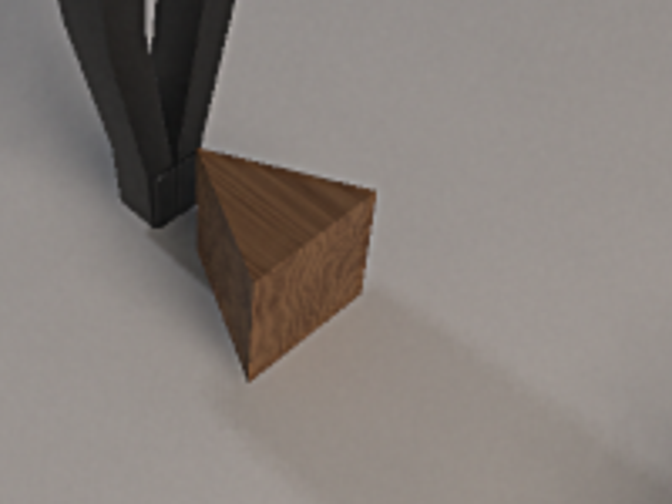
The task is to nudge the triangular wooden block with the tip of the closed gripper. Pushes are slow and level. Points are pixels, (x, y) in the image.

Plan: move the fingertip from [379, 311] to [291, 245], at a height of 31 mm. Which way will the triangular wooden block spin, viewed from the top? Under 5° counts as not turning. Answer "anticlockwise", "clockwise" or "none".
none

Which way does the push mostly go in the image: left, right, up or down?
left
